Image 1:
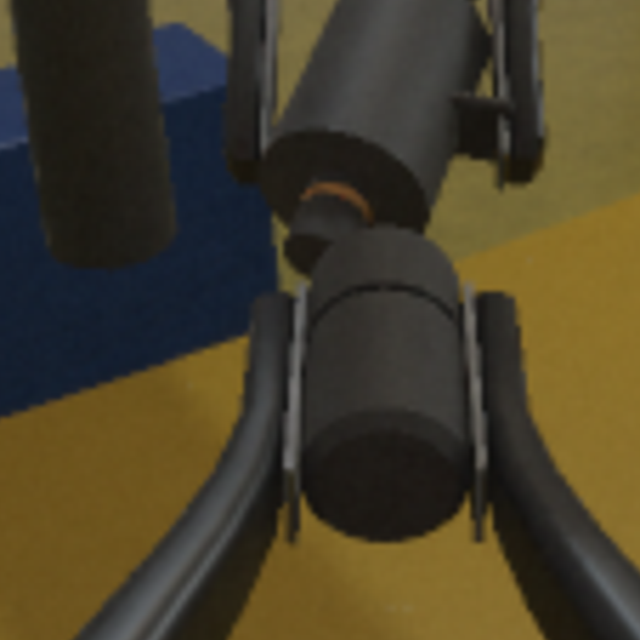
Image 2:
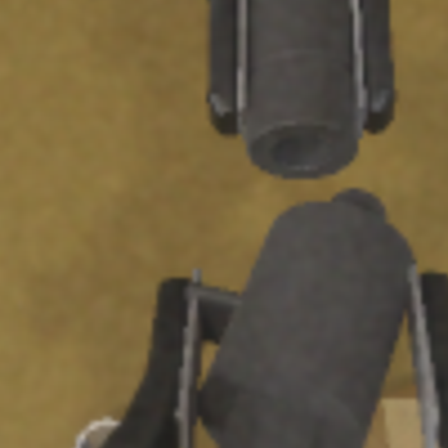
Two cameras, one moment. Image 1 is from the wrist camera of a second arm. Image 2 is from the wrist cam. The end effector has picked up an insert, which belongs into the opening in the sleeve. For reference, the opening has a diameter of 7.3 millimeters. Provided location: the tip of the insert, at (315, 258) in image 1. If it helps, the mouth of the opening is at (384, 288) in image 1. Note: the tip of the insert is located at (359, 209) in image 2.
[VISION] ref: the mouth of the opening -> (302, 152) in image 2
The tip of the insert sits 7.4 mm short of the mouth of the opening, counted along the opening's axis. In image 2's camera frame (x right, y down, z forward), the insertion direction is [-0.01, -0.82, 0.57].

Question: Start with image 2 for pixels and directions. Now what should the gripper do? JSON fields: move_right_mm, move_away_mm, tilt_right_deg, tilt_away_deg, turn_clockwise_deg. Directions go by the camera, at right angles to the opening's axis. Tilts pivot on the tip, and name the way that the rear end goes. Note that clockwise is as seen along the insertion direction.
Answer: {"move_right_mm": -6.6, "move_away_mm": -1.5, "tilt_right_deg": 16, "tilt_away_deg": 18, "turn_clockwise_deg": 0}
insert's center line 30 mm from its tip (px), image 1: (401, 56)
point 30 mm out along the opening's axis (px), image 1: (383, 135)
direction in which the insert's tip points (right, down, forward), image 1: [-0.29, 0.63, -0.72]
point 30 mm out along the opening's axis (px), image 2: (307, 381)
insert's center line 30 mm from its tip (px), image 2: (289, 399)
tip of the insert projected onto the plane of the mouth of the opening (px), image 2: (356, 157)
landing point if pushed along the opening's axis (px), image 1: (313, 301)
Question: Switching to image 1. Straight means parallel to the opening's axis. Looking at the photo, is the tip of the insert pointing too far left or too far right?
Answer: It's pointing too far left.
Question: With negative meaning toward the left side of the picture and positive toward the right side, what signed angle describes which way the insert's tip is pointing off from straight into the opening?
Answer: -16°
